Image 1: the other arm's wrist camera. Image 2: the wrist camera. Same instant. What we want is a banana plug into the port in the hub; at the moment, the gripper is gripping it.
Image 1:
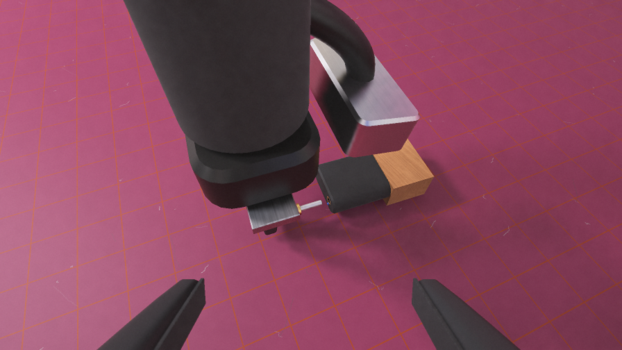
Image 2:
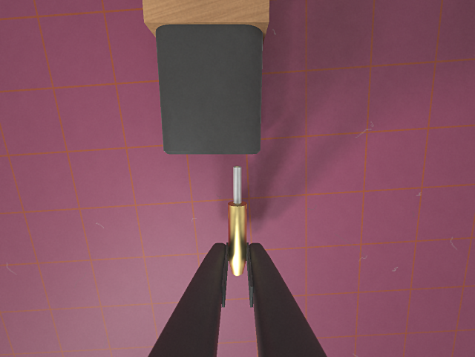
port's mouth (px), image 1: (328, 200)
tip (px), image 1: (321, 202)
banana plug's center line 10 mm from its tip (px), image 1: (309, 205)
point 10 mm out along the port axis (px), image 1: (316, 203)
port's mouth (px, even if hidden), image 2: (237, 153)
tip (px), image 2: (237, 165)
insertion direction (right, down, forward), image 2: [0.00, -0.98, -0.18]
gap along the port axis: 0.57 cm
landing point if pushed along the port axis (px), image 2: (237, 153)
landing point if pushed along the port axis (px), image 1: (328, 200)
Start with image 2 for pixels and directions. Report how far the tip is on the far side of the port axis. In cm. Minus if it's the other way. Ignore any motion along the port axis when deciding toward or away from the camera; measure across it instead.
-0.01
